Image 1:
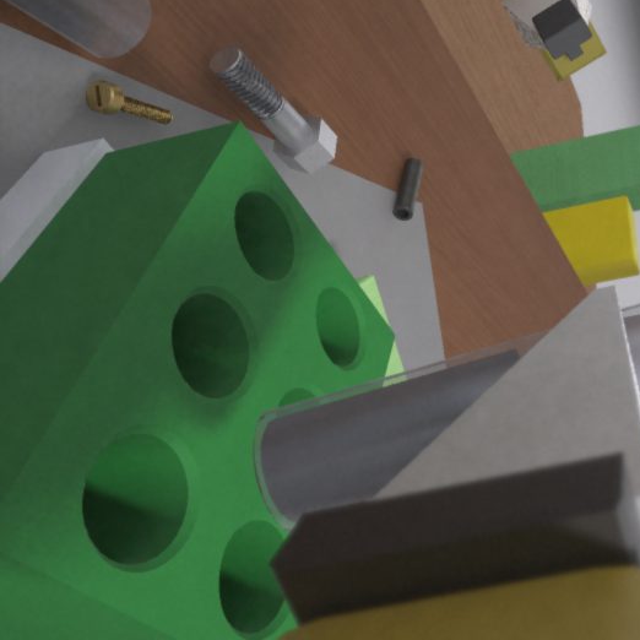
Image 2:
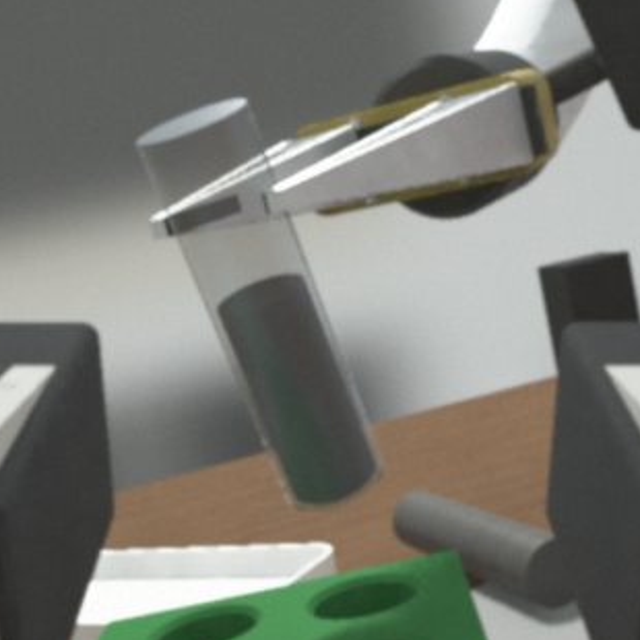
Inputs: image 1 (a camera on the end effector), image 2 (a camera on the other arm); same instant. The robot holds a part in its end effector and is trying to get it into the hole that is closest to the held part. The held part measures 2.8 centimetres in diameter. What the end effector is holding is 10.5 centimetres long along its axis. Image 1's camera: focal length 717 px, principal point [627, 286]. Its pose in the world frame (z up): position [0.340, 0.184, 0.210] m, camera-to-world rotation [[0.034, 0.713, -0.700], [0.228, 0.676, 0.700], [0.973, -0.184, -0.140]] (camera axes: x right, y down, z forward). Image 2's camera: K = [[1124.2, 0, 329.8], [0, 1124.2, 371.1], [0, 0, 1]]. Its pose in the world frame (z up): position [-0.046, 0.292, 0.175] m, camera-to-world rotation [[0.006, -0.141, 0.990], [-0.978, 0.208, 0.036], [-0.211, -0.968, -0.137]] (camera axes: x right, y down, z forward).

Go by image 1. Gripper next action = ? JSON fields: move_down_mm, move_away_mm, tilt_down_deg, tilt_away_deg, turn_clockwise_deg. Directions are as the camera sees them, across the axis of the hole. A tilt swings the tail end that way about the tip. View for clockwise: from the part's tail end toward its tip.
{"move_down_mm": 0.5, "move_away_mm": -1.0, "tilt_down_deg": 8, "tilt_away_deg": -15, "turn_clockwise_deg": 0}
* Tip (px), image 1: [278, 472]
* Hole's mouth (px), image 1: [146, 496]
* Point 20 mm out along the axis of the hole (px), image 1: [224, 483]
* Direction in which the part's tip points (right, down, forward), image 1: [-0.95, 0.27, -0.14]
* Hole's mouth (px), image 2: [363, 595]
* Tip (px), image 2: [336, 483]
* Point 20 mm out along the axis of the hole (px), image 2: [348, 527]
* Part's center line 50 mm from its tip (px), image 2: [272, 323]
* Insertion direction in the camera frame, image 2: [0.21, 0.97, 0.14]
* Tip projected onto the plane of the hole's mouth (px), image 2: [361, 597]
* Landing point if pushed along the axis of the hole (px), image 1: [150, 493]
